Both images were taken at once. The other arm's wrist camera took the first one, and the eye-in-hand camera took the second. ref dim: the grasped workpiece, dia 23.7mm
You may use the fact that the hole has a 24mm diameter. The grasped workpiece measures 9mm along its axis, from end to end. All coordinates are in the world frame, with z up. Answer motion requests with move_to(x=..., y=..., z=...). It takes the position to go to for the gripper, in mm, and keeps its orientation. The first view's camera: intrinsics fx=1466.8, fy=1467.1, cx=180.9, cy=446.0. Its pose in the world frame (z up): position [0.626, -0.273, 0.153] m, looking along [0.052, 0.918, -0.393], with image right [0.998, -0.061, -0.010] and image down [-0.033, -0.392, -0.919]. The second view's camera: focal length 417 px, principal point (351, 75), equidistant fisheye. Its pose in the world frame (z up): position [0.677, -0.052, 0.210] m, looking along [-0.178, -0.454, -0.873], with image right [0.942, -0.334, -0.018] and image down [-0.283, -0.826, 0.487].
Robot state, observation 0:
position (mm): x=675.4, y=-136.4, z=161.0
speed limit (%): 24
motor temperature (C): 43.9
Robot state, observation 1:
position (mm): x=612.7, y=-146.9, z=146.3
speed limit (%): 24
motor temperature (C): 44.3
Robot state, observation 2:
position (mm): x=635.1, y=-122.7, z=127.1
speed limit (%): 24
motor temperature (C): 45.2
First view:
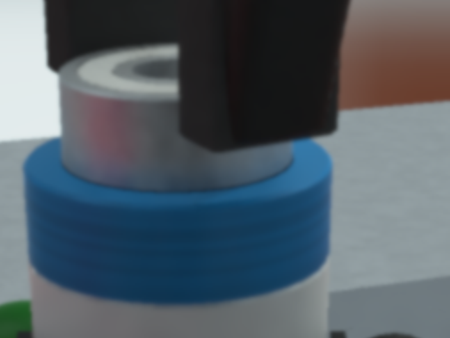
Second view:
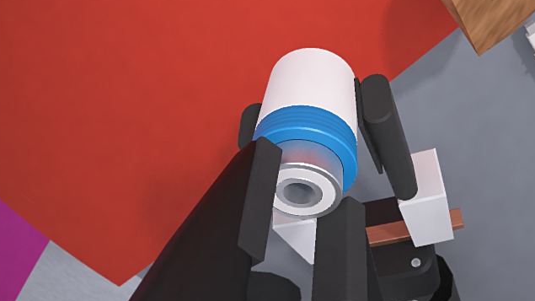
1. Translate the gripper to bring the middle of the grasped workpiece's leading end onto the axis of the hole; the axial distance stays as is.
move_to(x=635.1, y=-122.7, z=127.1)

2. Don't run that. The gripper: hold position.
move_to(x=635.1, y=-122.7, z=127.1)
